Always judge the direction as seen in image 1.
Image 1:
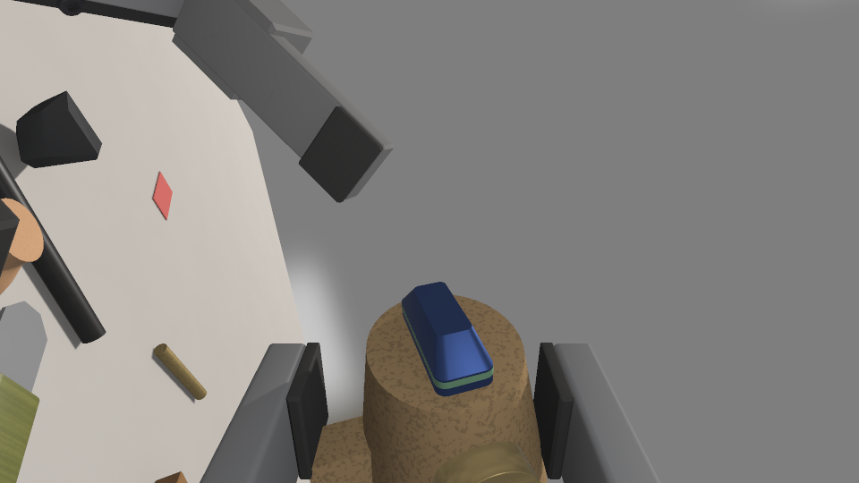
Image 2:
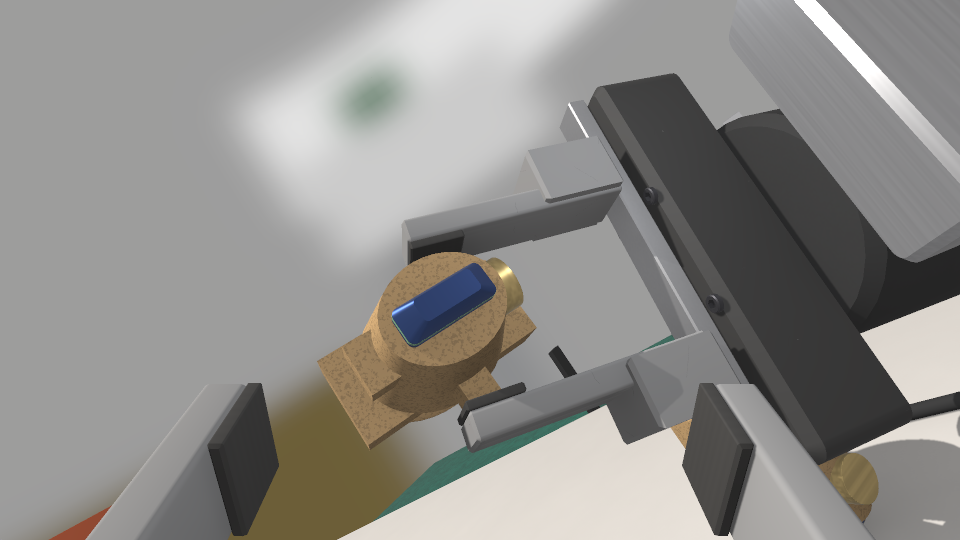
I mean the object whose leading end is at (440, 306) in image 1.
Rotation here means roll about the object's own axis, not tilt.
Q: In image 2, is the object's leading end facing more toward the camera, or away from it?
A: Toward

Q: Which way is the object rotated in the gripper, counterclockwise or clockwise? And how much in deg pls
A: Counterclockwise, 16°
